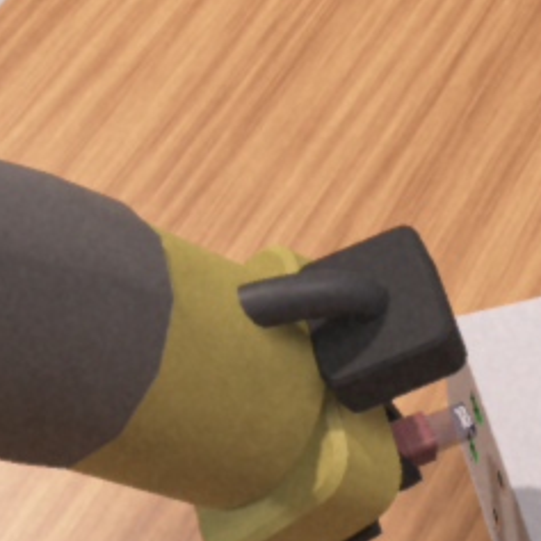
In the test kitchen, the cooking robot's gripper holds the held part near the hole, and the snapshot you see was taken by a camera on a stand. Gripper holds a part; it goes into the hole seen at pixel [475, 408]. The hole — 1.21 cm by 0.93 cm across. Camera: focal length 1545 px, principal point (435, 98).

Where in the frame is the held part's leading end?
(469, 419)
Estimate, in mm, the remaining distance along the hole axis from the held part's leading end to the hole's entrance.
5.8 mm
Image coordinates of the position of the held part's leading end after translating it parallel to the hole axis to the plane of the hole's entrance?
(485, 415)
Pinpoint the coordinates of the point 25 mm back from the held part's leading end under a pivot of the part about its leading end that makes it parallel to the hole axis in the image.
(399, 436)
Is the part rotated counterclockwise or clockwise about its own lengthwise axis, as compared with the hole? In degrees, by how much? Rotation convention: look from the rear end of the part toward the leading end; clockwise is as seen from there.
Hard to tell from this view: somewhere between 16° clockwise and 15° counterclockwise. A closer look or another angle would help.
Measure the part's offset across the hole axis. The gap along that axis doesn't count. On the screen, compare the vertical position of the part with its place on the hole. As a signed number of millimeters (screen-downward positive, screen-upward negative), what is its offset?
+3.1 mm
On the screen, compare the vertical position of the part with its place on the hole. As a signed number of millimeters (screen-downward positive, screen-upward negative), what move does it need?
-3.1 mm
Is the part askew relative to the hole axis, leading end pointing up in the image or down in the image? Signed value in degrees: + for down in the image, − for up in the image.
-7
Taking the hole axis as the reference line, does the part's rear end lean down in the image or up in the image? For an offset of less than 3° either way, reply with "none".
Down
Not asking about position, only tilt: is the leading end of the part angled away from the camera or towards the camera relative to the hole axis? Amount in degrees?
Away, 3°
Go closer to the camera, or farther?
Farther.
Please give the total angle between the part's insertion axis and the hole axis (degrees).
8°
